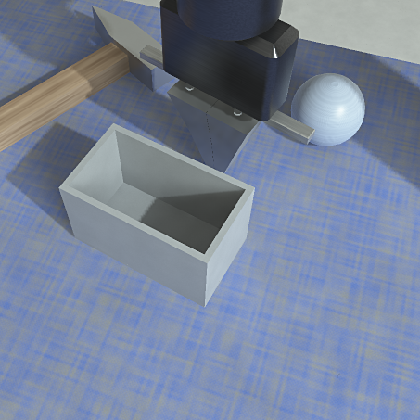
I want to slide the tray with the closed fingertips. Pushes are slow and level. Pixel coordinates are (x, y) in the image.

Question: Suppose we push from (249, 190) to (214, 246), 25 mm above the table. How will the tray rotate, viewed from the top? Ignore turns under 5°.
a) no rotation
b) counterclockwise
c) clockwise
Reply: c
